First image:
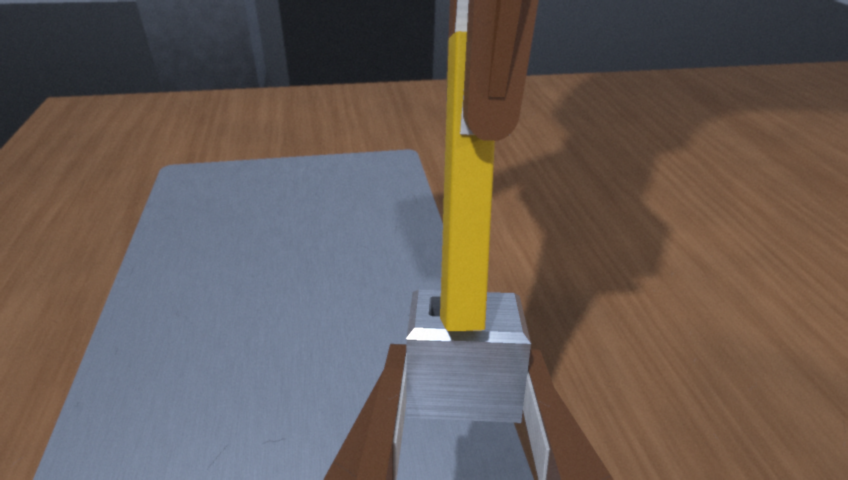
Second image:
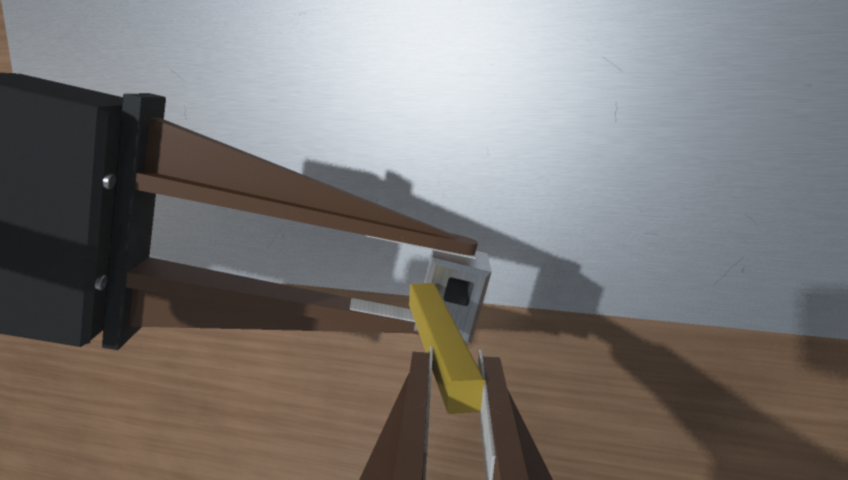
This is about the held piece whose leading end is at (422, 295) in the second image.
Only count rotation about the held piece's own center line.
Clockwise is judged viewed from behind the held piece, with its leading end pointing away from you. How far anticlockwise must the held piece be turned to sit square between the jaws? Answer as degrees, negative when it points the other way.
0
